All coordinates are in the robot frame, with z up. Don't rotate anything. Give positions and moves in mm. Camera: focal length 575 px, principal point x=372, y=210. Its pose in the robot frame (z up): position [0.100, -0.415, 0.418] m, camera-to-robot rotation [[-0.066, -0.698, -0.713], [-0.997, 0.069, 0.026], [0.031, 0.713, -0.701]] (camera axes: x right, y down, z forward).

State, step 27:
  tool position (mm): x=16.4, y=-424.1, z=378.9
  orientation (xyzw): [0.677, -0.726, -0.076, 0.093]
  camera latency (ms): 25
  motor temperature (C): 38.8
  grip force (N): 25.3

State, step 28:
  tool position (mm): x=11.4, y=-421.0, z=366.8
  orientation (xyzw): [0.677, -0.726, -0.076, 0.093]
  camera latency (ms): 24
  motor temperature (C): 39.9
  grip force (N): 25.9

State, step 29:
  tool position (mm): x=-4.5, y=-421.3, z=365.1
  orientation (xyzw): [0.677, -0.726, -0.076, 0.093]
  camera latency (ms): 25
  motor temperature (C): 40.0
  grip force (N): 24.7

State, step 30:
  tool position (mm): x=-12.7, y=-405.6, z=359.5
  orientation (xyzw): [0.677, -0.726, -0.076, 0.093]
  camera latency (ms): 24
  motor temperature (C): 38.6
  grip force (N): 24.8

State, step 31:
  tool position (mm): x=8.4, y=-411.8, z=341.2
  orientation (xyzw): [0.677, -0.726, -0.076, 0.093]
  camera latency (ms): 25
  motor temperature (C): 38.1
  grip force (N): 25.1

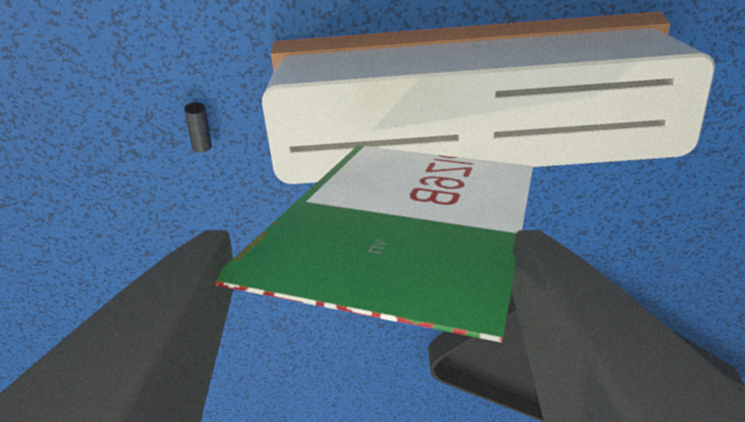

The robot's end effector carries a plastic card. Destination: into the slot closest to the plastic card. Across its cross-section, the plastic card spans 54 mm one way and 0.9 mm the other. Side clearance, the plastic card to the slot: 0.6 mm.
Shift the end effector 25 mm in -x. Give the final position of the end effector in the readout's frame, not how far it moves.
x=-16.6, y=-411.8, z=341.2
